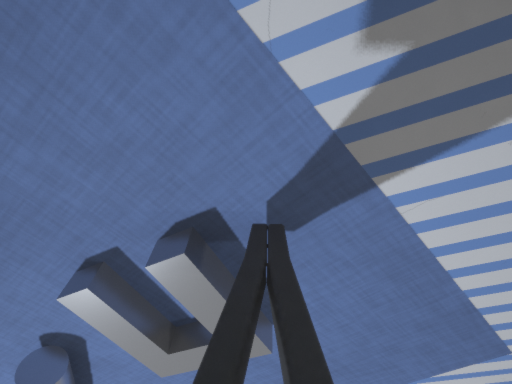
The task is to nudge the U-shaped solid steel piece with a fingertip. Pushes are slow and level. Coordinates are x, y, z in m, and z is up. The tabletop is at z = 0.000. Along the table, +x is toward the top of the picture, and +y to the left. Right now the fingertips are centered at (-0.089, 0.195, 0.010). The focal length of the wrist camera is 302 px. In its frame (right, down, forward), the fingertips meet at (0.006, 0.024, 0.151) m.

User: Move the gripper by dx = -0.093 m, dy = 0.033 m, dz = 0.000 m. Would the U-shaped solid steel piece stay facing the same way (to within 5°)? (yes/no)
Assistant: no

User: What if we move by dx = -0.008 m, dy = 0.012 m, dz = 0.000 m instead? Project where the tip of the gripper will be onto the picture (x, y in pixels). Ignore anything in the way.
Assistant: (244, 249)
